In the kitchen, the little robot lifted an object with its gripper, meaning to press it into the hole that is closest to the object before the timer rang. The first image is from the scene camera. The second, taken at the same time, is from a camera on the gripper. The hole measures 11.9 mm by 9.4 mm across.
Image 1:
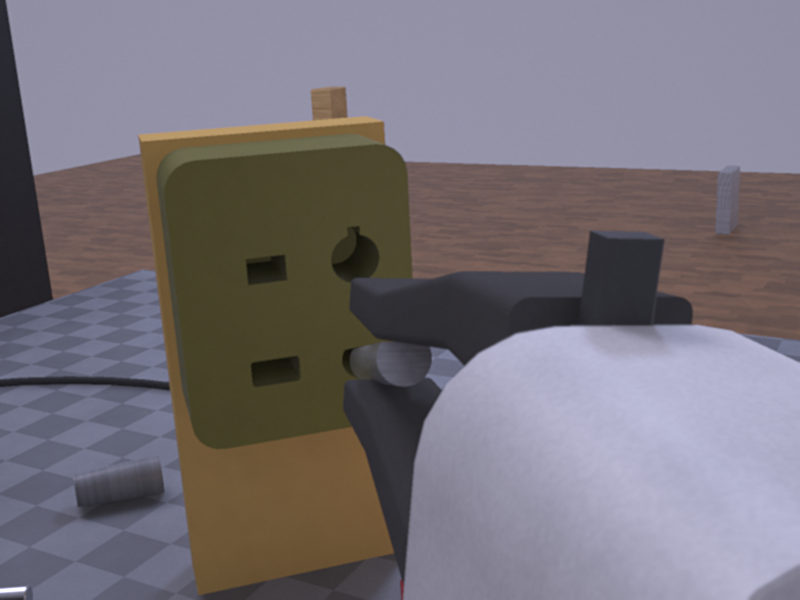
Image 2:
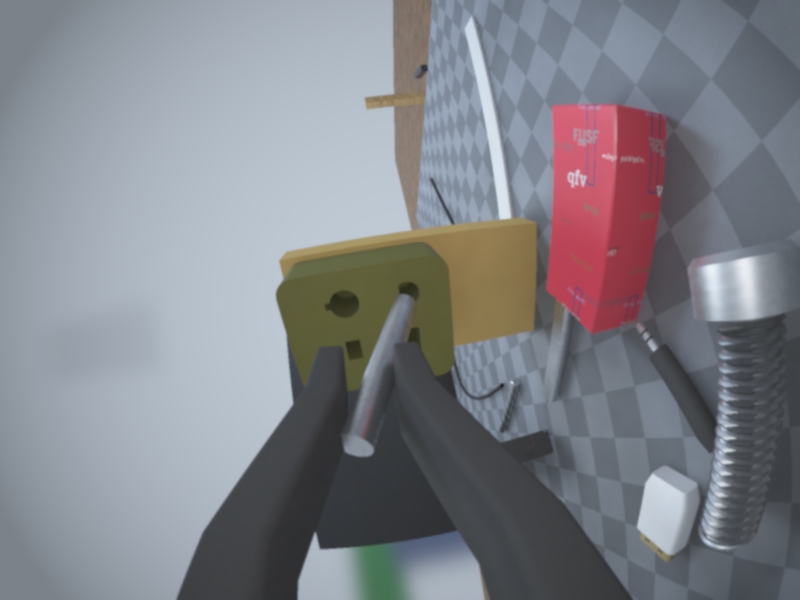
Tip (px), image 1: (370, 361)
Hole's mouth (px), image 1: (361, 358)
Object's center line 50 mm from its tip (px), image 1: (392, 359)
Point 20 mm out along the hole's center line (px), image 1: (381, 381)
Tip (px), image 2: (404, 305)
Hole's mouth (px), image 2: (407, 293)
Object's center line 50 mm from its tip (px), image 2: (372, 392)
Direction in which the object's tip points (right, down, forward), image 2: [0.20, -0.55, 0.81]
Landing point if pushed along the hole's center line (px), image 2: (400, 295)
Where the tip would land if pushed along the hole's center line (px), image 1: (359, 348)
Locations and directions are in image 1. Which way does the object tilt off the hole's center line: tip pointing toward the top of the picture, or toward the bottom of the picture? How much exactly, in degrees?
Down, 19 deg
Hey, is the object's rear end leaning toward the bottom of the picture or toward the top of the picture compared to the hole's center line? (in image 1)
Up
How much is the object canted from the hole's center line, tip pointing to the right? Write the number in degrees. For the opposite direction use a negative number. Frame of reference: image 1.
+9
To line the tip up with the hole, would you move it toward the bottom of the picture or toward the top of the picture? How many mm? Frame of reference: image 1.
Down, 3.0 mm
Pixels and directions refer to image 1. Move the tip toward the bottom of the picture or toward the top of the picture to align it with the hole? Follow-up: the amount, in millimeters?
Down, 3.0 mm
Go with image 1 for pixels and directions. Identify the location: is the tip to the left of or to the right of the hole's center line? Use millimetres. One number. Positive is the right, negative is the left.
-0.6
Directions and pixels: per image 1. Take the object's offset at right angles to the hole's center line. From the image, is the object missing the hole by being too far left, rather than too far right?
Yes
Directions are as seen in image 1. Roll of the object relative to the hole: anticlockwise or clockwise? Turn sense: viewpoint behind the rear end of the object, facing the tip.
Clockwise
